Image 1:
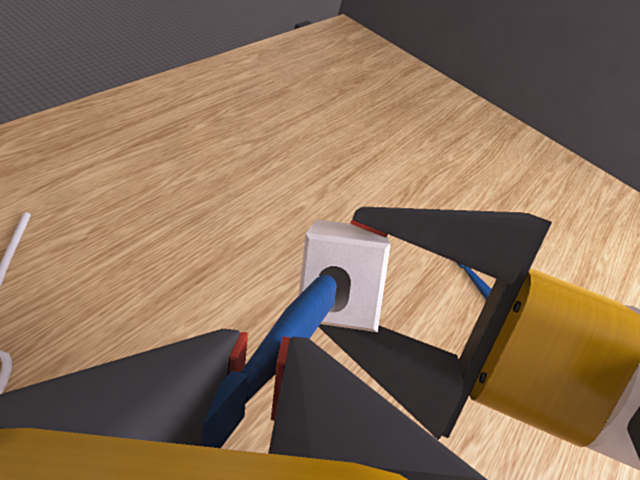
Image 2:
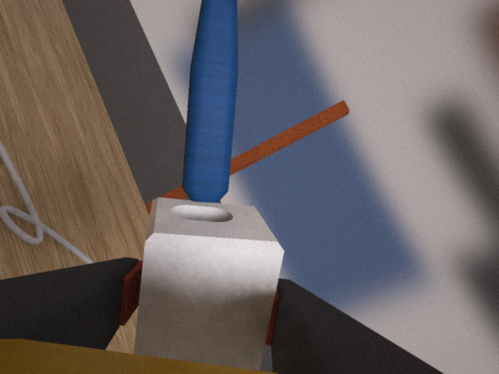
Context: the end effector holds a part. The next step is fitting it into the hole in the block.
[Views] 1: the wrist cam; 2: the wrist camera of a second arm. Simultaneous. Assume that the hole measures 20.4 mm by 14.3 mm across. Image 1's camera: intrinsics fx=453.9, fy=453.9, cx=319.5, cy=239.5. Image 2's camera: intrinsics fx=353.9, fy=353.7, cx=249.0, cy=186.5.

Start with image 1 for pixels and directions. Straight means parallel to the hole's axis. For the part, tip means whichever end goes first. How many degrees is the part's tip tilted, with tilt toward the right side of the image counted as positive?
9°
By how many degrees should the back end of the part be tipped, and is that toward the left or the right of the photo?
9°, toward the right.
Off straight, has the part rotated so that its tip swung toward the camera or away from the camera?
Toward the camera
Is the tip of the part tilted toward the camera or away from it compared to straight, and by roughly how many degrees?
Toward the camera, 4°
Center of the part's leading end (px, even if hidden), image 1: (326, 289)
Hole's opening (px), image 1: (333, 289)
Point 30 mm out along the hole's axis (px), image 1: (328, 311)
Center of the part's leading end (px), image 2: (204, 201)
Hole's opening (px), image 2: (202, 213)
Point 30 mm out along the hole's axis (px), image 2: (215, 121)
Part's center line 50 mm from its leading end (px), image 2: (216, 46)
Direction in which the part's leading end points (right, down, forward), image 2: [-0.09, 0.99, 0.09]
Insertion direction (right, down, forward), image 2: [-0.17, 0.96, 0.24]
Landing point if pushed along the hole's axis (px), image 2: (203, 210)
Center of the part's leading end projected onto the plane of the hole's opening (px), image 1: (327, 287)
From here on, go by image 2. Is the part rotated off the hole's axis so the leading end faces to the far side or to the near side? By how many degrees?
Near side, 9°
